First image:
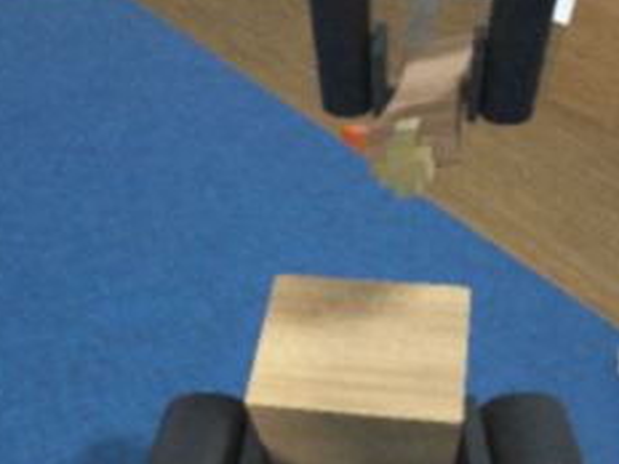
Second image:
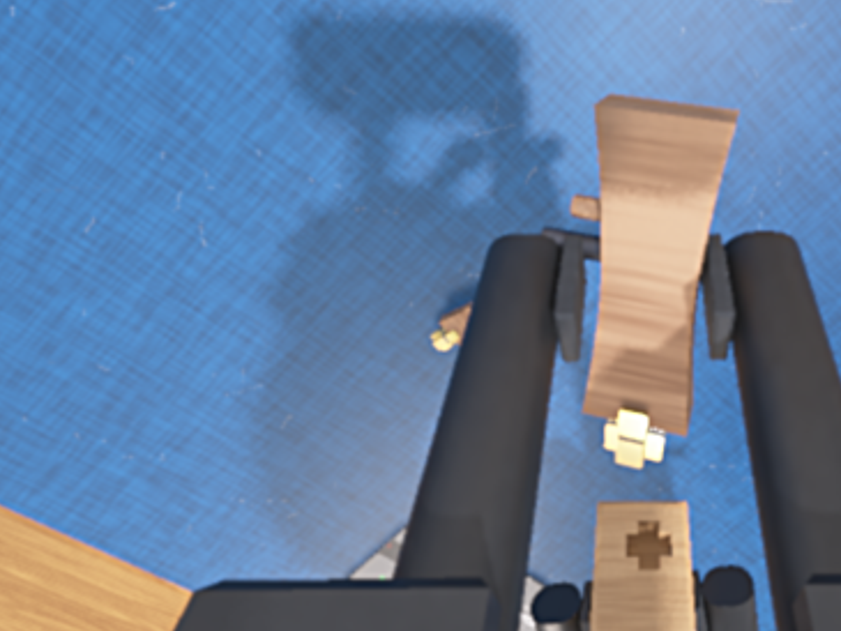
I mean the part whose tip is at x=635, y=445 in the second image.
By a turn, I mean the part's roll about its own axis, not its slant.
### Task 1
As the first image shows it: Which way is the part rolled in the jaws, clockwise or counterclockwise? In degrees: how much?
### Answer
13° counterclockwise
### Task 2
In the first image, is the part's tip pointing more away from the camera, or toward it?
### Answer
toward
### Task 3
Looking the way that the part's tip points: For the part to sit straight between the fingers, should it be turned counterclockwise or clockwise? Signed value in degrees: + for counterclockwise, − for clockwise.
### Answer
+13
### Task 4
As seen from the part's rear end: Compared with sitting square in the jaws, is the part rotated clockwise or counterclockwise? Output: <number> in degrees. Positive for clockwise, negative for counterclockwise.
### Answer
+13
